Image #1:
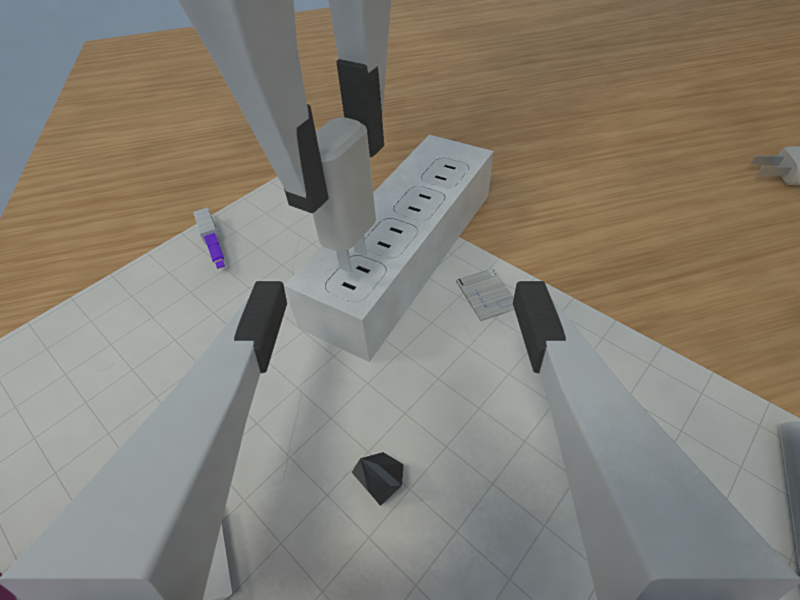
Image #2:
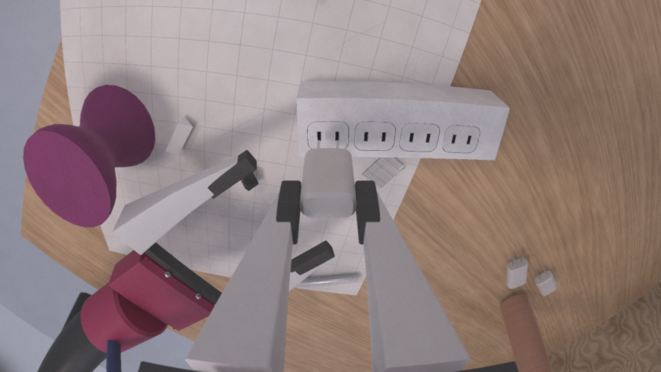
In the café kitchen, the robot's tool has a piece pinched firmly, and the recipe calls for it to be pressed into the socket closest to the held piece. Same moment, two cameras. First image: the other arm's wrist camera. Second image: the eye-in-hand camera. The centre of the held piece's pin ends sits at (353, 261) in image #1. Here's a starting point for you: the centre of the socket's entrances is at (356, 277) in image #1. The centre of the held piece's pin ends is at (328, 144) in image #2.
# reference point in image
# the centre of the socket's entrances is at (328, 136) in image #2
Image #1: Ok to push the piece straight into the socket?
Yes. It's lined up and straight, so slide it straight in.
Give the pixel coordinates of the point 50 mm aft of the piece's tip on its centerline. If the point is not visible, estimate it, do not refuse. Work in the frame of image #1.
(338, 171)
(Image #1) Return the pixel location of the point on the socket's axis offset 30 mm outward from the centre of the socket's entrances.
(348, 231)
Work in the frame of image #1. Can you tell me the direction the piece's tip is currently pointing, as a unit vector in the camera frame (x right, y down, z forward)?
[0.04, 0.65, 0.76]
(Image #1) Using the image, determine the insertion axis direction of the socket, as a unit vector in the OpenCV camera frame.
[0.04, 0.65, 0.76]
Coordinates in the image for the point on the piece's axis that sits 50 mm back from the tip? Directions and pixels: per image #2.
(328, 189)
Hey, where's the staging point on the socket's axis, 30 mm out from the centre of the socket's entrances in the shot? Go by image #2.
(328, 158)
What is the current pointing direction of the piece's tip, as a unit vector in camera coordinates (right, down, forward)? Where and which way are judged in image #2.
[0.00, -0.62, 0.78]
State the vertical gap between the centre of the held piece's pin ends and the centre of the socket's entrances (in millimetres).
11.0 mm
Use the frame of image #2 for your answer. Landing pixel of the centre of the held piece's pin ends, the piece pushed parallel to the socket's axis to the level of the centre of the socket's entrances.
(328, 136)
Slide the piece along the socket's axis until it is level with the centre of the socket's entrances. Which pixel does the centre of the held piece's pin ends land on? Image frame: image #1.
(356, 277)
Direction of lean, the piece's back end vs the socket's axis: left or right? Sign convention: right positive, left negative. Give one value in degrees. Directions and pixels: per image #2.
0
